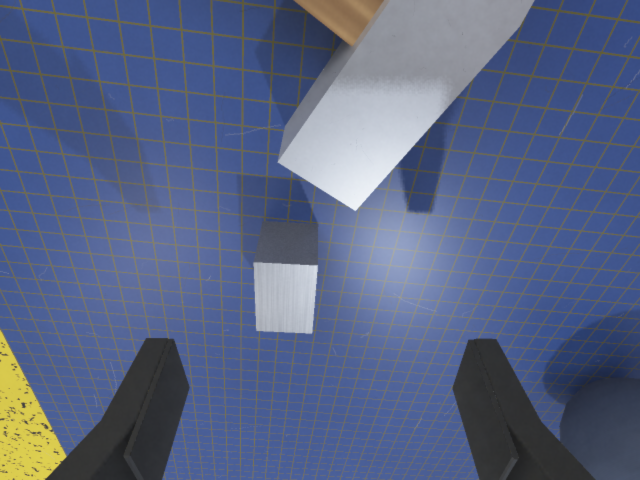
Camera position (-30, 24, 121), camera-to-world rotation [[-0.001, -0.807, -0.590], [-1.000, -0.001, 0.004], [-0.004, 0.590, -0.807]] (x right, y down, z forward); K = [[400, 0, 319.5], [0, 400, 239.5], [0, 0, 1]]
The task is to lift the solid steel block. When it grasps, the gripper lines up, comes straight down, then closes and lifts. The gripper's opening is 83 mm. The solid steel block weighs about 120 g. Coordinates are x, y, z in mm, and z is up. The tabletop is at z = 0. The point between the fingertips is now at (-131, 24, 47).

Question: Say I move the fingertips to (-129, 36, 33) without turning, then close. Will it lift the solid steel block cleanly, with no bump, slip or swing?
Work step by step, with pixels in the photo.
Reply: Open fingertips: (157, 323) and (412, 324)
Their height above the table: 33 mm
Way in: clear.
Between the pads: nothing. They close 9 mm short of it.
Answer: No.

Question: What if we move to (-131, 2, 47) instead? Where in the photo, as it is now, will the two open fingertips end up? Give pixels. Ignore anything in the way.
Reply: (257, 363) and (534, 364)

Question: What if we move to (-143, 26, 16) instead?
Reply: (208, 316) and (427, 317)
